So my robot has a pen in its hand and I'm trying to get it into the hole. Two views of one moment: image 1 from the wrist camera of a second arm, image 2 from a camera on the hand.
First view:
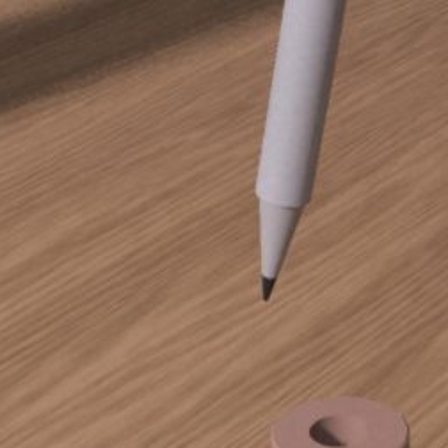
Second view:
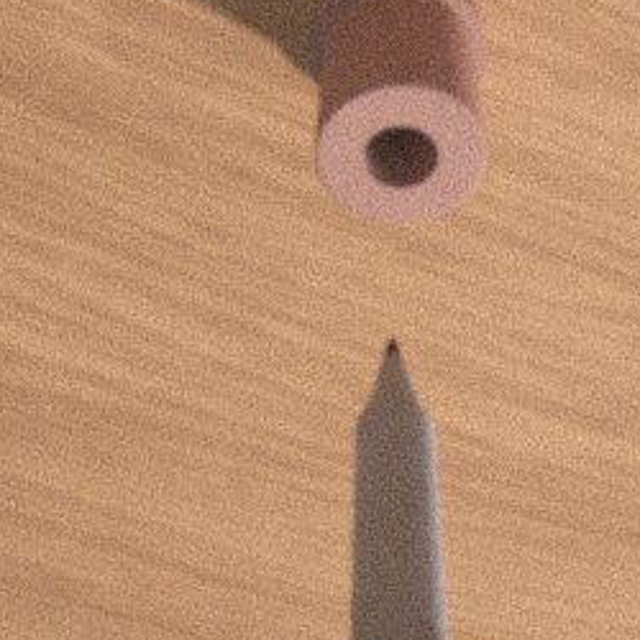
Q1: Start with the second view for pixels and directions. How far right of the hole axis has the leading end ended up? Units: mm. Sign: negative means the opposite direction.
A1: -1.5
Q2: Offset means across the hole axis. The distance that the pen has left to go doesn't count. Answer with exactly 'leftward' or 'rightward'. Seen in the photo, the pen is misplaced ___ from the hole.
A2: leftward
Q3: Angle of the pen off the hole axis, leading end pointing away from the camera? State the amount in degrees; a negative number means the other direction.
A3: 12
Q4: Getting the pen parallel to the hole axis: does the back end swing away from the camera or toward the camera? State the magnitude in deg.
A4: Away, 12°
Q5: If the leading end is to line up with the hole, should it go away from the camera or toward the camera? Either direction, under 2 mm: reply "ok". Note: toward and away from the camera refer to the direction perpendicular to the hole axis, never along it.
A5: Toward
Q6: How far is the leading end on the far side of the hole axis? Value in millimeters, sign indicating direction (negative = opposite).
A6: 11.0
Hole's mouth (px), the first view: (340, 430)
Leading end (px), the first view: (265, 299)
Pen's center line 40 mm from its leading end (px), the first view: (307, 50)
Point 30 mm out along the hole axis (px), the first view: (333, 259)
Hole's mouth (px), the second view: (400, 157)
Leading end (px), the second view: (392, 340)
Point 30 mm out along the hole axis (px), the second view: (405, 317)
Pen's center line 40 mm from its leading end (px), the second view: (397, 571)
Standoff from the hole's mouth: 22.2 mm
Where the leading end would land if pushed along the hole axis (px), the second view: (390, 224)
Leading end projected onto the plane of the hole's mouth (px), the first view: (273, 423)
